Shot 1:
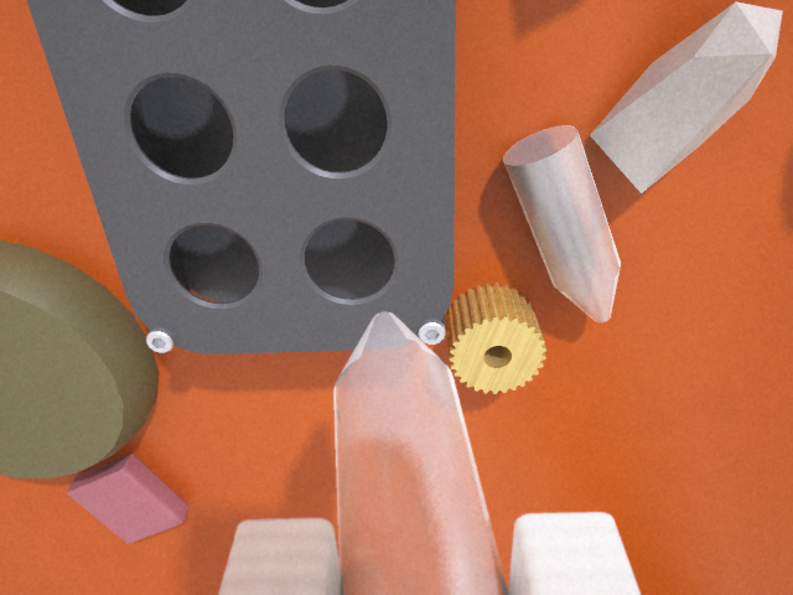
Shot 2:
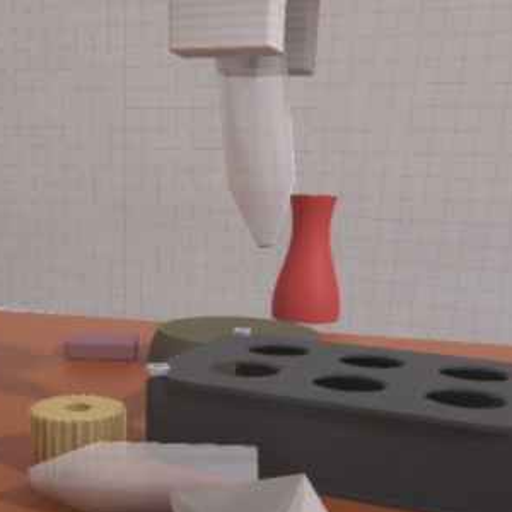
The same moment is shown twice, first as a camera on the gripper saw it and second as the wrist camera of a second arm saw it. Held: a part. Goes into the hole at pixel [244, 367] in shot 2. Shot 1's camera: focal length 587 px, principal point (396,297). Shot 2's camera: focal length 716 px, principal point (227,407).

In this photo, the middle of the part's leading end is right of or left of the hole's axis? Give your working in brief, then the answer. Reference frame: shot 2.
Tip at (266,246), hole at (244,367)
Gap along the axis ≈ 37.4 mm
Pushed straight in, it lands at (259,377)
Its miss has a component of 15.0 px right
Scale that way ≈ 3.36 px/mm
Offset = 15.0 / 3.36 = 4.5 mm
Answer: Right

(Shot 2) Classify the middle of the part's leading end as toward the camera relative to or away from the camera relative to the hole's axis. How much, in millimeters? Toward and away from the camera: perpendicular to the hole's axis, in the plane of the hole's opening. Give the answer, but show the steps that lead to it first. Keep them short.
Shot 2: tip at (266,246), hole at (244,367)
Shot 1: tip at (384,322), hole at (349,263)
Let g be the gap along the axis, d the offset away from shot 2's camera, and s the offset to the right in shot 2
s ≈ 4.5 mm
In shot 2 it looks 33.6 mm out along the axis: 0.97 g + 0.23 d = 33.6
In shot 1 it looks 7.6 mm across the axis (right is positive): -0.84 d - 0.54 s = 7.6
Solving: g = 37.5 mm, d = -11.9 mm
Answer: Toward, 11.9 mm

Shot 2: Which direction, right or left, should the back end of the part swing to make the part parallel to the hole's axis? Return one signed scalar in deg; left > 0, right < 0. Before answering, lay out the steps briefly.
Tip at (266,246)
30 mm back along its center line: (256,129)
If it were straight, that would be at (272,129)
The difference has a component of 16.5 px left
At about 3.83 px/mm, that's 16.5 / 3.83 = 4.3 mm
Its back end leans asin(4.3 / 30) = 8° that way, so its tip points right
Answer: -8

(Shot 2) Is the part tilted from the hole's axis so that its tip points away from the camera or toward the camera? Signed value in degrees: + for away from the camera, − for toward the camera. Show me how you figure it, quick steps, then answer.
If it were straight, the part would be seen about 86° from end-on
It's seen about 82° from end-on
Its back end leans 86 - 82 = 4° toward the camera, so its tip points away from the camera
Answer: 4
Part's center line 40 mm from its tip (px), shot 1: (415,537)
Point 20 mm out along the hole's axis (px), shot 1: (341,309)
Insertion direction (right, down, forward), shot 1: [0.01, -0.53, 0.85]
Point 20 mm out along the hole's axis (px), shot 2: (247,302)
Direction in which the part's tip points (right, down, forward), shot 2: [0.11, 0.93, 0.35]
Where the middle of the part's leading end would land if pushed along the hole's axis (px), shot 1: (389,229)
